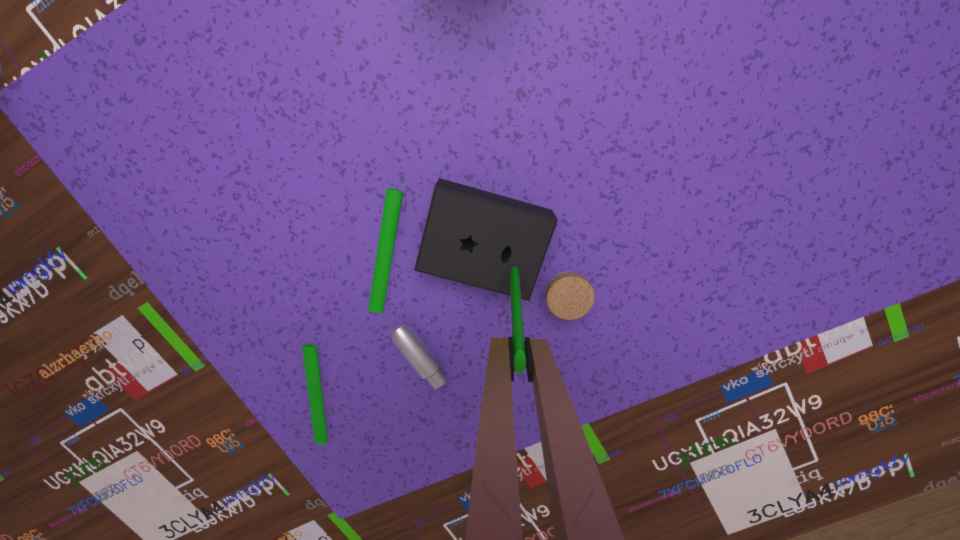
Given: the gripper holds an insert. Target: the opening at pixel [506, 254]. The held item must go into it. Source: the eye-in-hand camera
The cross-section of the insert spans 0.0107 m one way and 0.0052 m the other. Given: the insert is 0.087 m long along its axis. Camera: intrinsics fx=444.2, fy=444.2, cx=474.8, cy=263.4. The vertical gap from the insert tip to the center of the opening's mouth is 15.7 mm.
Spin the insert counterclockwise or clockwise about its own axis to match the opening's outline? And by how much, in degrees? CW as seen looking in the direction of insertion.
clockwise, 15°
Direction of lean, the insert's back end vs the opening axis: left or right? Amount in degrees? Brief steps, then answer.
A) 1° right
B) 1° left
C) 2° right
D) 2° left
Tip at [514, 275]
50 mm back along its center line: [517, 317]
If it were straight, that would be at [521, 314]
The difference has a component of 4.3 px left
At about 2.14 px/mm, that's 4.3 / 2.14 = 2.0 mm
Its back end leans asin(2.0 / 50) = 2° that way, so its tip points right
So: D
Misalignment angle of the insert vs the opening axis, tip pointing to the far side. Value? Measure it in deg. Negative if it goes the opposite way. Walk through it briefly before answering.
If it were straight, the insert would be seen about 22° from end-on
It's seen about 23° from end-on
Its back end leans 23 - 22 = 1° to the far side, so its tip points to the near side
So: -1
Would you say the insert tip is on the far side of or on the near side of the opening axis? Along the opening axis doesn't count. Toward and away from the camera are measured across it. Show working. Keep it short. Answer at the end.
Tip at [514, 275], opening at [506, 254]
Gap along the axis ≈ 15.7 mm
Pushed straight in, it lands at [512, 265]
Its miss has a component of 12.0 px to the far side
Scale that way ≈ 1.56 px/mm
Offset = 12.0 / 1.56 = 7.7 mm
So: far side
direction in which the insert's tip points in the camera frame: [0.06, -0.37, 0.93]
